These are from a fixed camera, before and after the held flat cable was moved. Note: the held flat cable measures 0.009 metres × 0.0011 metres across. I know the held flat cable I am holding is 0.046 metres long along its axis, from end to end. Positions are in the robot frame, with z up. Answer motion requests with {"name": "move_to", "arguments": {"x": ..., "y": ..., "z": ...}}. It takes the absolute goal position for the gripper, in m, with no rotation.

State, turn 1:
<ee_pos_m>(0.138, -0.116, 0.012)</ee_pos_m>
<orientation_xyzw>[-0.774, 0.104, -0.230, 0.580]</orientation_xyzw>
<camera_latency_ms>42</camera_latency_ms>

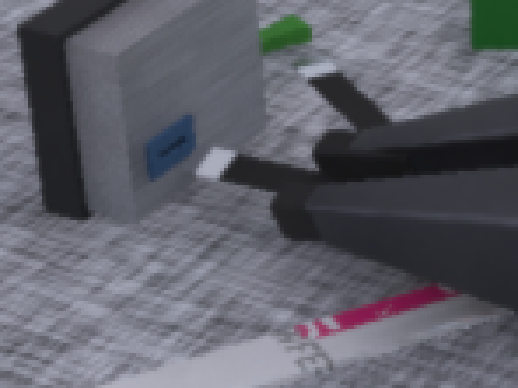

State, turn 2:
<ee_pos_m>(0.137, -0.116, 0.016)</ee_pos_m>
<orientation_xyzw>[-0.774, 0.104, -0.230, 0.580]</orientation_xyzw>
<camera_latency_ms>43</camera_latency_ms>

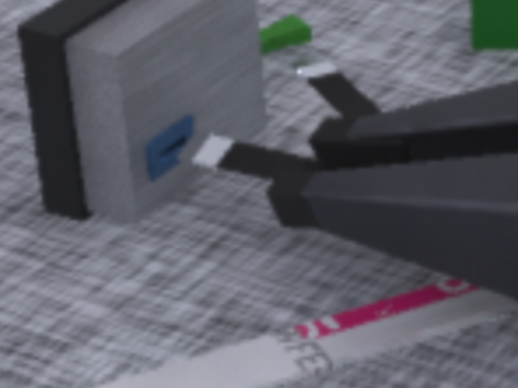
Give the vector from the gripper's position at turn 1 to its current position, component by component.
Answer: (-0.001, 0.000, 0.004)
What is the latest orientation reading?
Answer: [-0.774, 0.104, -0.230, 0.580]
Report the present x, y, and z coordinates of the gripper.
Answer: (0.137, -0.116, 0.016)
